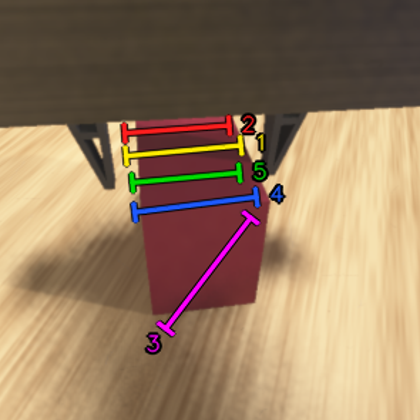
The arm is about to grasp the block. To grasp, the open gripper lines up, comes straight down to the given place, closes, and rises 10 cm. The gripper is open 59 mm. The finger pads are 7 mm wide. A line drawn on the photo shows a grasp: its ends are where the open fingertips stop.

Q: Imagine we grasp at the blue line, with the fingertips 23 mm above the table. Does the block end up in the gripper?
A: Yes.
